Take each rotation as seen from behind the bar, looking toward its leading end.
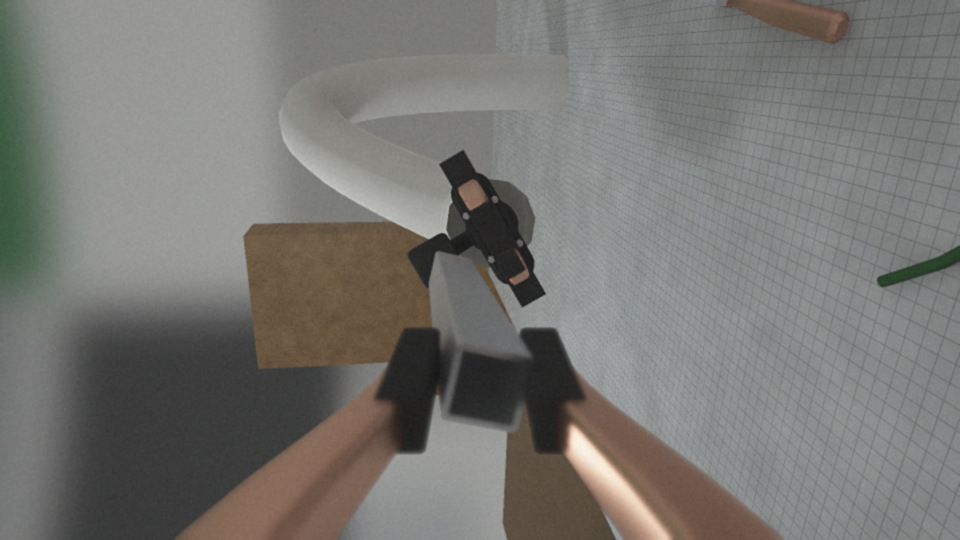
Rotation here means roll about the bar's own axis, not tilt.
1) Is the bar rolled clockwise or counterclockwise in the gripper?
clockwise

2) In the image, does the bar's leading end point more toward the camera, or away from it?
away
